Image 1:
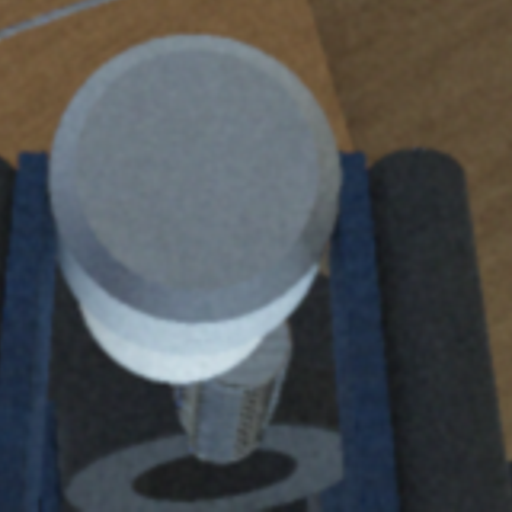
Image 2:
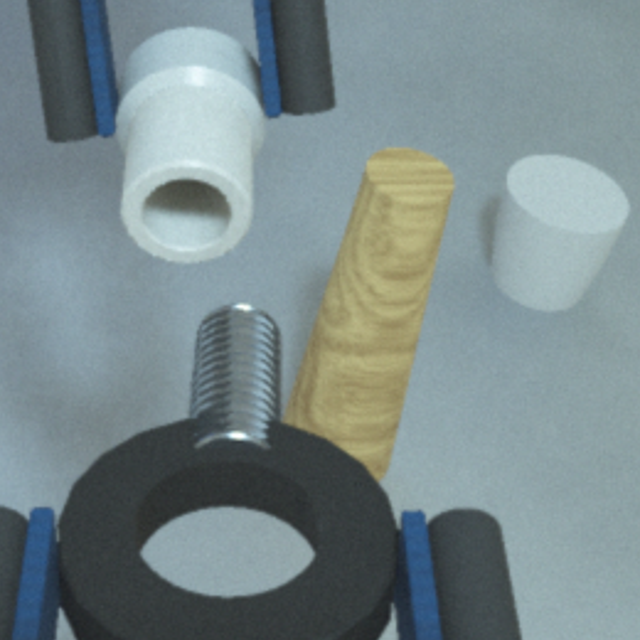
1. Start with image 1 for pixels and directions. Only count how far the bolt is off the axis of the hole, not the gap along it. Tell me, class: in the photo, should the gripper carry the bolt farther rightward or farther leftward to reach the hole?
It should carry it farther leftward.

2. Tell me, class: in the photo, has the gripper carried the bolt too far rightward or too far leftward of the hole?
It has carried it too far rightward.

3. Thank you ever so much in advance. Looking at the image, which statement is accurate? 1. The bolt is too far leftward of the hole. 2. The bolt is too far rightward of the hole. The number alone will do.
2

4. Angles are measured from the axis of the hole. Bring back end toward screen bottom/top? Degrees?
Toward screen top, 7°

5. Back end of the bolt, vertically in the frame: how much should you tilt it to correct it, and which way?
7°, up

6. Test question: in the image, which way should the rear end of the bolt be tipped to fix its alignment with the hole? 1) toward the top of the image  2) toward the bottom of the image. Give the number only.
1
